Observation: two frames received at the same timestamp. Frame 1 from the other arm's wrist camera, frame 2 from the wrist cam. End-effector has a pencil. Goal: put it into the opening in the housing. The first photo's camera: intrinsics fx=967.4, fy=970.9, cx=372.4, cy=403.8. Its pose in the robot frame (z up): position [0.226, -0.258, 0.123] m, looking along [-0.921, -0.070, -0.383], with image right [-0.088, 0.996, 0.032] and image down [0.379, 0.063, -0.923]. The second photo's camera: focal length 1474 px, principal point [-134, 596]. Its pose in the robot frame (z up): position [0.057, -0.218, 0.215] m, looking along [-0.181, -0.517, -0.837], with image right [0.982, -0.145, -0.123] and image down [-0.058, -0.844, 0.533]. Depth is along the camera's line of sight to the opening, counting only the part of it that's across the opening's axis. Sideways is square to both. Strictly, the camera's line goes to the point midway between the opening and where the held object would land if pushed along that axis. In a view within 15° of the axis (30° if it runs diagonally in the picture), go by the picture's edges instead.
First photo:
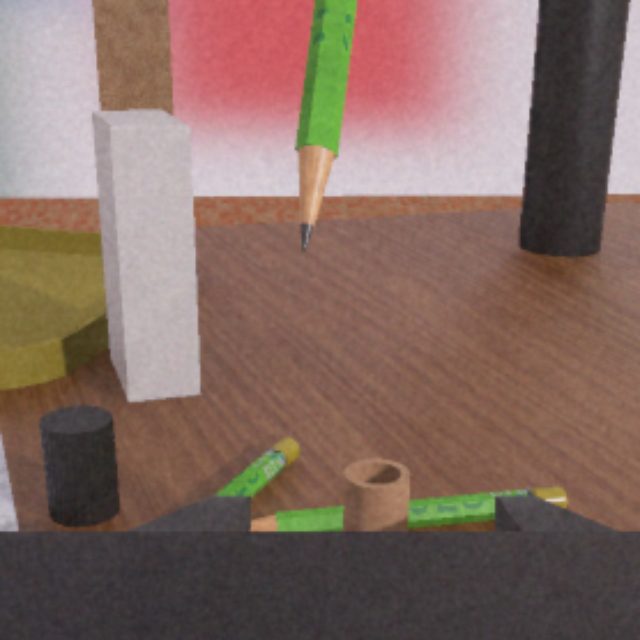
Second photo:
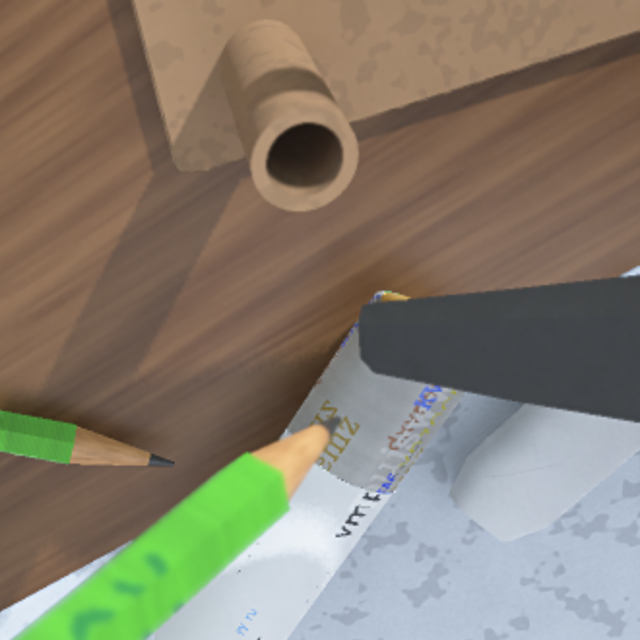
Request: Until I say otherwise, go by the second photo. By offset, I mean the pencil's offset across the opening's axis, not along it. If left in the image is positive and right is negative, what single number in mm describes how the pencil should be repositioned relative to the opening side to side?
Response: -6 mm
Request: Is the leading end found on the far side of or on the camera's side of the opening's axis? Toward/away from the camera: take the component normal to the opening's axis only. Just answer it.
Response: far side
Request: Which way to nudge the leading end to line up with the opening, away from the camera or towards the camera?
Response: towards
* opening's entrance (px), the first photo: [377, 473]
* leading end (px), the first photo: [303, 250]
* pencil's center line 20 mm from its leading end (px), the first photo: [319, 132]
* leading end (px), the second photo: [337, 419]
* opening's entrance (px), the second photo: [304, 160]
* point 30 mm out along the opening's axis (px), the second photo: [345, 253]
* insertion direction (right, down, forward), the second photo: [0.12, -0.53, 0.84]
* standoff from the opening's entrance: 38 mm
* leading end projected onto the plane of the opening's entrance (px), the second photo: [290, 276]
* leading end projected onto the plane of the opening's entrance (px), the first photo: [303, 464]
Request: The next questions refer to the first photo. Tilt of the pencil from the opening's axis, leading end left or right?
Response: left
